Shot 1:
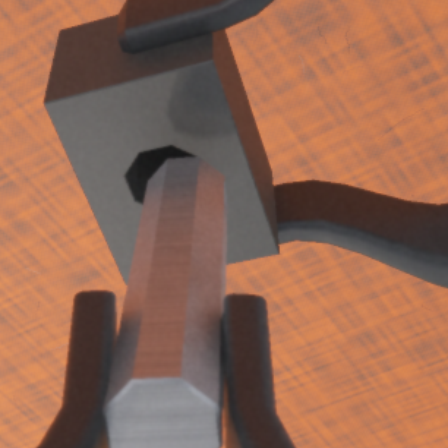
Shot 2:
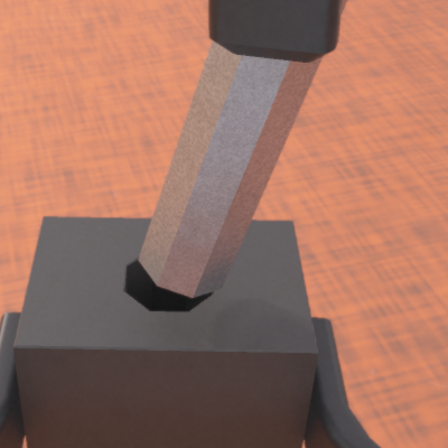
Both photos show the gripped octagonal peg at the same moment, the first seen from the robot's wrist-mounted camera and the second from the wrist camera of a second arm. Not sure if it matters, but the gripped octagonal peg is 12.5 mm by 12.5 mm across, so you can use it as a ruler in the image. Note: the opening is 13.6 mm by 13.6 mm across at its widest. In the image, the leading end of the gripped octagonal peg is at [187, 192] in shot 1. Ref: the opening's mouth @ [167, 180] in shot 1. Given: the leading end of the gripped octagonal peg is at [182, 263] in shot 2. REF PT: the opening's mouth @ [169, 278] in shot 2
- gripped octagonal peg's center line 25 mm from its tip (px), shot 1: [179, 266]
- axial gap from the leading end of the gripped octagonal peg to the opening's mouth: 6.9 mm
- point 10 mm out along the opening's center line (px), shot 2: [170, 228]
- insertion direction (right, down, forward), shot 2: [-0.01, 0.83, 0.55]
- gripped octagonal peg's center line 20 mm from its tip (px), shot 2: [223, 156]

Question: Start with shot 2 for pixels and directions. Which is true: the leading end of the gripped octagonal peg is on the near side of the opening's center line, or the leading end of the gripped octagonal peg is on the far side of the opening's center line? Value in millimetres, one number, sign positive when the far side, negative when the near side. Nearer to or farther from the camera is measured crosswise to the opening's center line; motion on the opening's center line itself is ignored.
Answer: -4.2

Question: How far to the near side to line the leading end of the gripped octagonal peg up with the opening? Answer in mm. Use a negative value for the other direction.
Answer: -4.2
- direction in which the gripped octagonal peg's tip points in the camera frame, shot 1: [0.11, -0.31, 0.94]
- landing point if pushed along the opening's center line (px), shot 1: [188, 166]
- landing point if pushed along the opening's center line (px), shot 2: [181, 298]
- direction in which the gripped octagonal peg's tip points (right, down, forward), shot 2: [-0.26, 0.78, 0.57]

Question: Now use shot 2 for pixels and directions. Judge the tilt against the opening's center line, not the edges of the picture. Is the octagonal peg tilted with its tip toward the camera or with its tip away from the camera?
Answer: It's tilted 2° with its tip away from the camera.

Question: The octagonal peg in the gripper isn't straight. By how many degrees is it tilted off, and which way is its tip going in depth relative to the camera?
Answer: 2°, tip away from the camera

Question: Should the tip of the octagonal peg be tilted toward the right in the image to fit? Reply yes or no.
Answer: yes

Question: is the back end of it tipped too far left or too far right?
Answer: right
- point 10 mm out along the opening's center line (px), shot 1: [165, 218]
